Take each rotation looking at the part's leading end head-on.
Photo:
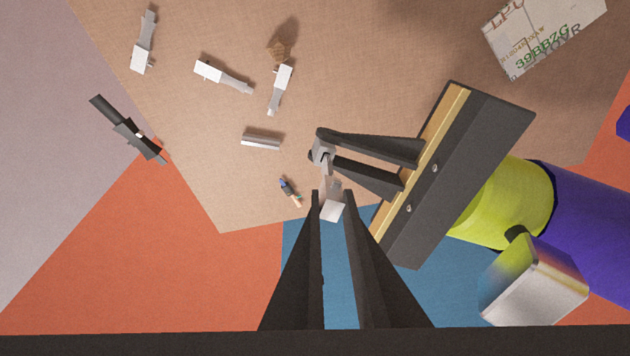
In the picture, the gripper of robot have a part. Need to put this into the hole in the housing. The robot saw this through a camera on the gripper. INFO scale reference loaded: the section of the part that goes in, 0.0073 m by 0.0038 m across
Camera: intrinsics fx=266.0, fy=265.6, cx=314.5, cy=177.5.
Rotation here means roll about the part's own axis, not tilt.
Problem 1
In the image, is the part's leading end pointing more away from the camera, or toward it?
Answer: away
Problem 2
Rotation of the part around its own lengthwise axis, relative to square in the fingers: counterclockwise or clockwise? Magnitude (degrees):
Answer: 19° counterclockwise
